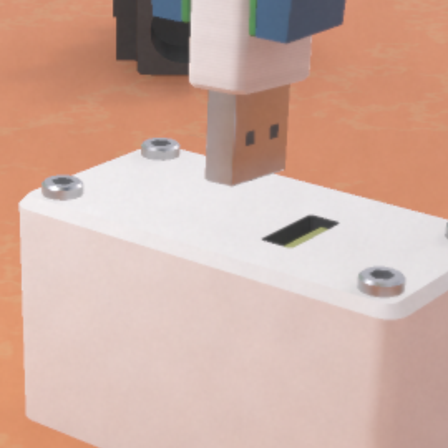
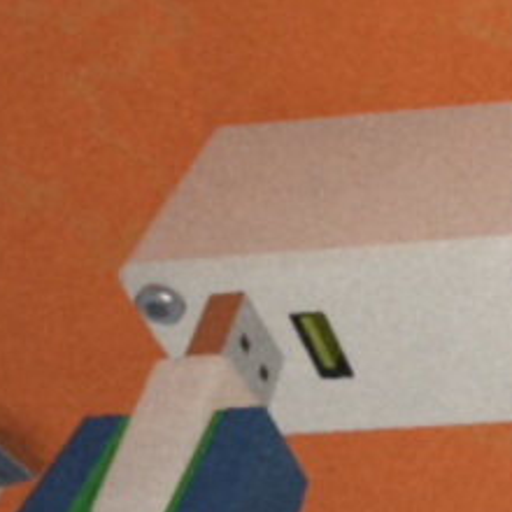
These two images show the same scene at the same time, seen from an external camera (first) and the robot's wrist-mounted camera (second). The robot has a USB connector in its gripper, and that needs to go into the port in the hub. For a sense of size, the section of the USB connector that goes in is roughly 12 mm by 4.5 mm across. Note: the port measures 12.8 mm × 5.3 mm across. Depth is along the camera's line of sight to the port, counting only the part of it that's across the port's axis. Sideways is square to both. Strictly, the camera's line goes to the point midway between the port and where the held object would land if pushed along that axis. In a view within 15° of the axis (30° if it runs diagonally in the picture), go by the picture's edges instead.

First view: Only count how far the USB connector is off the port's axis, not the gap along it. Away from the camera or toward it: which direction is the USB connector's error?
Toward the camera.
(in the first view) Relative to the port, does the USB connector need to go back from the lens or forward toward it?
Back from the lens, 12.3 mm.
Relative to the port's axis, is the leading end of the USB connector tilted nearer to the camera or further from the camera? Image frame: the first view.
Nearer
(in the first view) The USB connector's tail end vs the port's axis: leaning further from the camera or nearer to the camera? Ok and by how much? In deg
Further, 5°
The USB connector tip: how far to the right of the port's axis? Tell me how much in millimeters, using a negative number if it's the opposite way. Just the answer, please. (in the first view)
-7.7
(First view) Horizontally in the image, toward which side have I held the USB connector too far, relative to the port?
The left.
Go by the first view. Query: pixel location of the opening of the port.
(301, 231)
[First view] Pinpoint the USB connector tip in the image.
(245, 175)
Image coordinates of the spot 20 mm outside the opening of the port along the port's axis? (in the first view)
(309, 90)
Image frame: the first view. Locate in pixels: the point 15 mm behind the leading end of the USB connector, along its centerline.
(251, 58)
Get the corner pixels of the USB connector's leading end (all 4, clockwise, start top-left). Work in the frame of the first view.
(203, 180), (258, 164), (286, 170), (232, 187)
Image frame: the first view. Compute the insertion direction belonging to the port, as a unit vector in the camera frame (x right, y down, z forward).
[-0.02, 0.89, 0.45]
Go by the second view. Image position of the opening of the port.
(322, 346)
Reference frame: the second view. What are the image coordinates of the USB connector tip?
(248, 326)
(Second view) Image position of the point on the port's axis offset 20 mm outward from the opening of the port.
(277, 453)
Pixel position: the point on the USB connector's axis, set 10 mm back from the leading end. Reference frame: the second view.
(226, 387)
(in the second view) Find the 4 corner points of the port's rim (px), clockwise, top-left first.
(286, 313), (323, 310), (356, 377), (321, 379)
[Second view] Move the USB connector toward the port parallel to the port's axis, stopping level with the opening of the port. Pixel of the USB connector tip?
(279, 265)
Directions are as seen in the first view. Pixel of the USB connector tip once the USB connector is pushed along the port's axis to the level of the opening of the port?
(242, 262)
